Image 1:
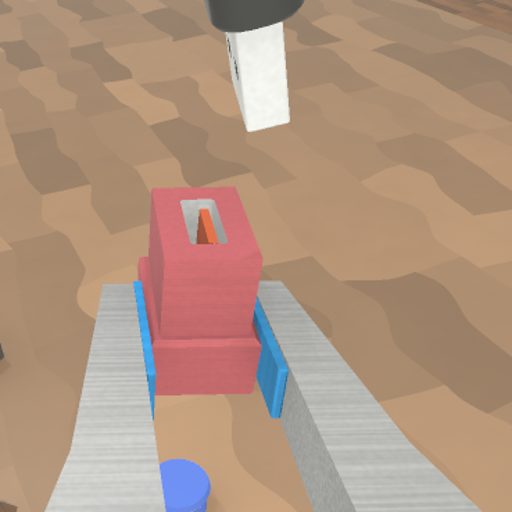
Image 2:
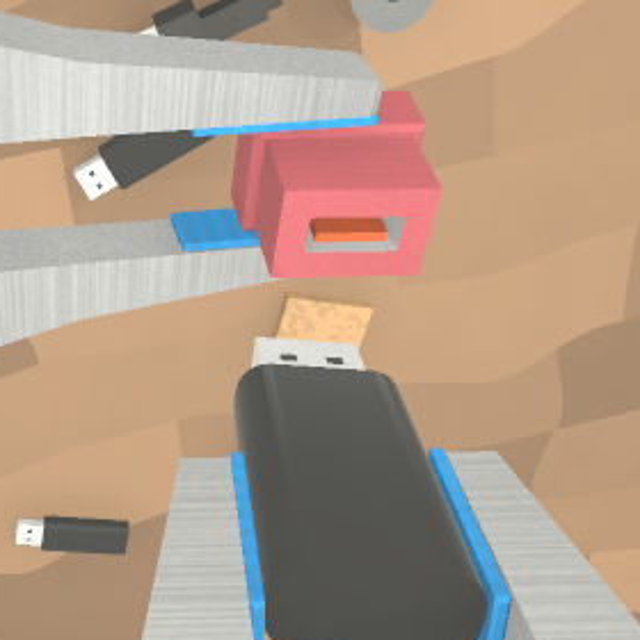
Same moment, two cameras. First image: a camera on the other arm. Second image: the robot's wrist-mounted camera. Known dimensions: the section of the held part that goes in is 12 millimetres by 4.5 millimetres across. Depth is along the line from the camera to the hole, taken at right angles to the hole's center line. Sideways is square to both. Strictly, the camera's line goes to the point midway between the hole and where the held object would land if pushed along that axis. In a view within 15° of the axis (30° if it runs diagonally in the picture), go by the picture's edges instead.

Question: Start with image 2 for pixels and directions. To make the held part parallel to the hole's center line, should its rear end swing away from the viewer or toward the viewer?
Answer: Away
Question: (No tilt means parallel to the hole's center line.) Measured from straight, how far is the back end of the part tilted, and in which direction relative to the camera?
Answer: 17°, toward the camera
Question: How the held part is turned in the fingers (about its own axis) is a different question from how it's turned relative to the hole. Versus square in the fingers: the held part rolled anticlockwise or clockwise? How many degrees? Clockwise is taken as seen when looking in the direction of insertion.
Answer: Clockwise, 6°
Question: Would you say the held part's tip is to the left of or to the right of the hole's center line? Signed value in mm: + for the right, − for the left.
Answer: -11.0
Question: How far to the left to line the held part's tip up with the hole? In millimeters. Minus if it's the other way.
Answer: -11.0
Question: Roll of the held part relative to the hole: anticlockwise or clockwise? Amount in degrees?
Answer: Clockwise, 2°
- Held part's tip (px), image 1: x=259, y=100
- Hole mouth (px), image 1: x=202, y=220
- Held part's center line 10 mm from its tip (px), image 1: x=249, y=12
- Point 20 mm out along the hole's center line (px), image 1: x=217, y=79
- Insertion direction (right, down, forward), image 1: [0.01, 0.78, 0.63]
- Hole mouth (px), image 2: x=354, y=234
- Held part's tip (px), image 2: x=303, y=357
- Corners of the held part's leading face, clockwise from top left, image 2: x=255, y=336, x=356, y=343, x=349, y=378, x=250, y=371
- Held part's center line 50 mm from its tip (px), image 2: x=372, y=604
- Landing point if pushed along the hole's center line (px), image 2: x=270, y=254
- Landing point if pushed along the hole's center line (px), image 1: x=236, y=261
